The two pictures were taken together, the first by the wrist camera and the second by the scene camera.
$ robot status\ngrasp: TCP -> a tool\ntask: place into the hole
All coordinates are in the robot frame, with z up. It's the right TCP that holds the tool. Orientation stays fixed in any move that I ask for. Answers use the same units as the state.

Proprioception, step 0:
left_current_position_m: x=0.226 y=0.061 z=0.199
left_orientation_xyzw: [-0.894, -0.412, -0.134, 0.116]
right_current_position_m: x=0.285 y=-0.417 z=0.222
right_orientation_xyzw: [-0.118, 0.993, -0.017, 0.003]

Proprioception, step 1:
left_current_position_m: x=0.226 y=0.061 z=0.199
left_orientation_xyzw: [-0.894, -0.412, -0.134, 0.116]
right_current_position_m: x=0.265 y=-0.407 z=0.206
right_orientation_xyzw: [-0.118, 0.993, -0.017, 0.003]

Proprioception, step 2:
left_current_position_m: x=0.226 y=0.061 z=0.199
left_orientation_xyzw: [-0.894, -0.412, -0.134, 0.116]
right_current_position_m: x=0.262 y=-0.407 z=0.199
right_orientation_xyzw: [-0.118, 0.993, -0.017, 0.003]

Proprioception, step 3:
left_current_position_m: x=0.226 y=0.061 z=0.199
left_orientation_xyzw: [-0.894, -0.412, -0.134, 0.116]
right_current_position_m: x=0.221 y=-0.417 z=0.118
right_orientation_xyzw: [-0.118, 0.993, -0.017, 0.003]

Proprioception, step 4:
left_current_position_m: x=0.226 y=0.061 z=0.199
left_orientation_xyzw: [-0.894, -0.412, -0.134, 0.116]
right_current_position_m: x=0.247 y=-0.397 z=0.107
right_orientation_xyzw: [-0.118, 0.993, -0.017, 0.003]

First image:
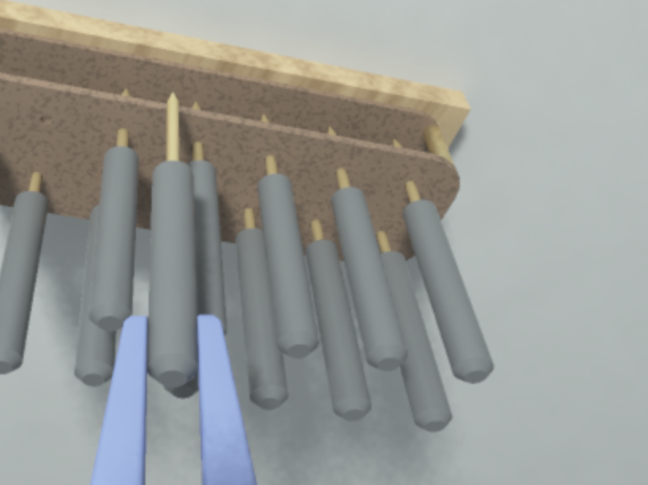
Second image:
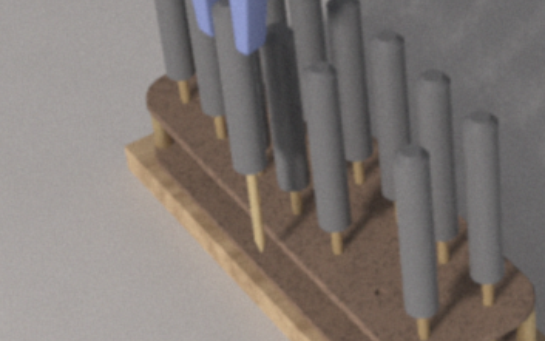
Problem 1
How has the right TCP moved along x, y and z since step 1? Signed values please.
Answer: x=-0.018 y=0.010 z=-0.099
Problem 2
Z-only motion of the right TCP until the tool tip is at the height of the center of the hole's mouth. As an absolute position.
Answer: x=0.247 y=-0.397 z=0.104
